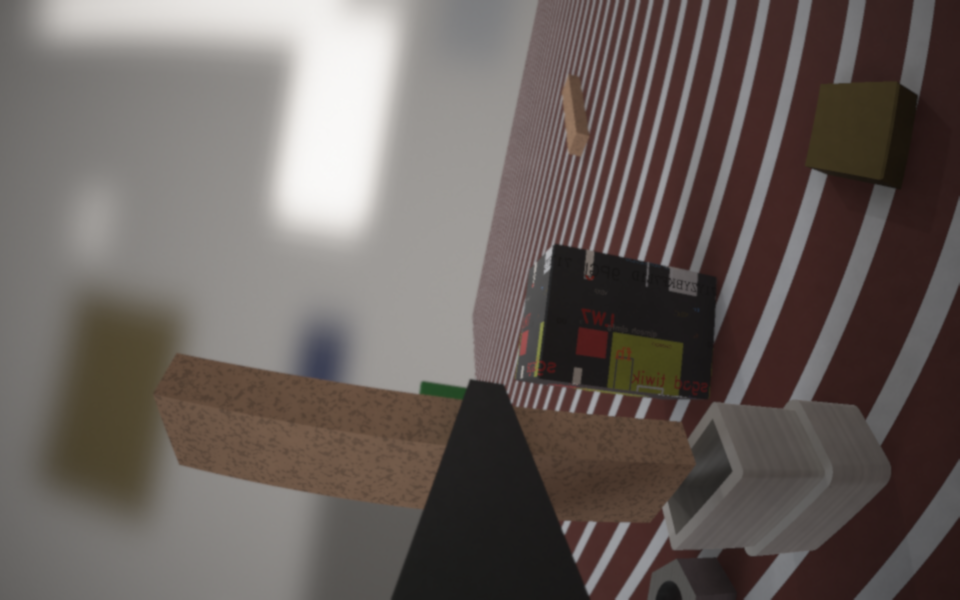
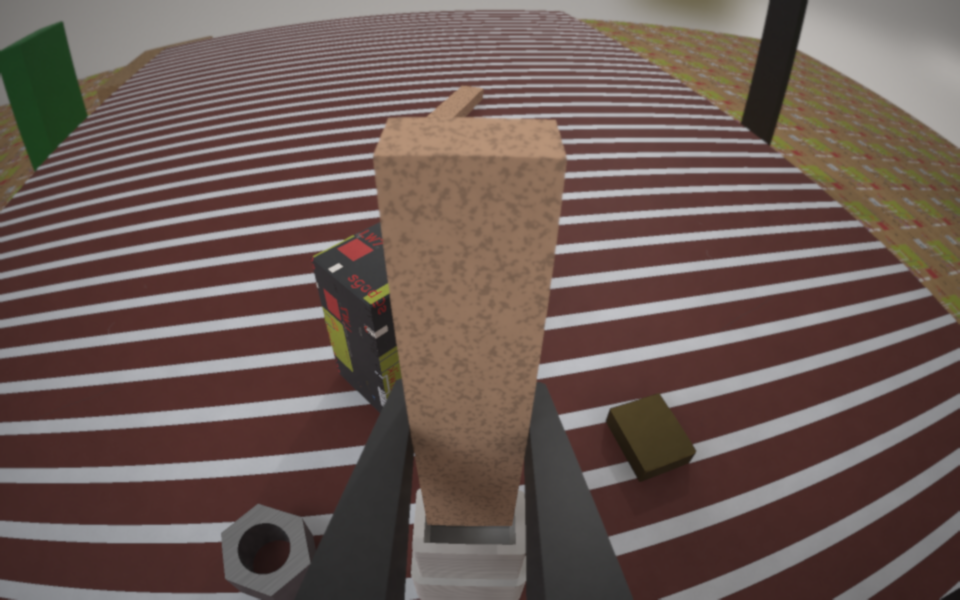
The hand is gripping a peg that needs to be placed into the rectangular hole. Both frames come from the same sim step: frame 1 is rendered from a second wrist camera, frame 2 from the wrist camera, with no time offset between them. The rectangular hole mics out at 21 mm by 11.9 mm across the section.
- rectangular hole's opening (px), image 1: (694, 479)
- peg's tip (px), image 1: (665, 474)
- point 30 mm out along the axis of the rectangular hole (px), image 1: (539, 469)
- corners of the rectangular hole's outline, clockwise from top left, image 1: (712, 418), (732, 471), (675, 535), (663, 485)
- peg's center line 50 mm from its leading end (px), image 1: (382, 449)
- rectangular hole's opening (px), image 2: (470, 521)
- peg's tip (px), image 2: (470, 506)
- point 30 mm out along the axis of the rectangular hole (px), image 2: (471, 456)
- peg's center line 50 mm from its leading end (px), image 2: (469, 364)
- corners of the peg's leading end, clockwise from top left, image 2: (429, 487), (511, 488), (512, 526), (427, 524)
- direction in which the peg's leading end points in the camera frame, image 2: [-0.01, 0.73, 0.68]
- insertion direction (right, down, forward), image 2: [-0.02, 0.74, 0.67]
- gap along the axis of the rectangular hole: 6 mm
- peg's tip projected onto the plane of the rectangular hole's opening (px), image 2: (469, 517)
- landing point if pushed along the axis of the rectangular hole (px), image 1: (693, 475)

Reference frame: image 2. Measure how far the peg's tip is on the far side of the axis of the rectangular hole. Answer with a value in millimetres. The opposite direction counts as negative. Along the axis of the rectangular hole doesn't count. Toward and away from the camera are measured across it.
+1

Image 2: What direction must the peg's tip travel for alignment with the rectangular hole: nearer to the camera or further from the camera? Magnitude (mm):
nearer, 1 mm

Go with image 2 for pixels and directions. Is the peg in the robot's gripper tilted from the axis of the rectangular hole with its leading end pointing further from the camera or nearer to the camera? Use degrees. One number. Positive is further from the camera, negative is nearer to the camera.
+1

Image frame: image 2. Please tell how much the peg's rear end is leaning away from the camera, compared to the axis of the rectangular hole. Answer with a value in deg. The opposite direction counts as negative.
-1

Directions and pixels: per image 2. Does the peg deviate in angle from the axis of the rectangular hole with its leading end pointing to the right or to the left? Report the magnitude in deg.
0°

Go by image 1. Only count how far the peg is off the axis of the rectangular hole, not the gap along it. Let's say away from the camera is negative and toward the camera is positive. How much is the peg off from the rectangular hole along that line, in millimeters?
-1 mm

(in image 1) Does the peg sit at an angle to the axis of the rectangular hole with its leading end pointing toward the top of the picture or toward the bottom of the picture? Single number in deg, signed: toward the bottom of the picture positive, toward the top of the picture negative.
-1
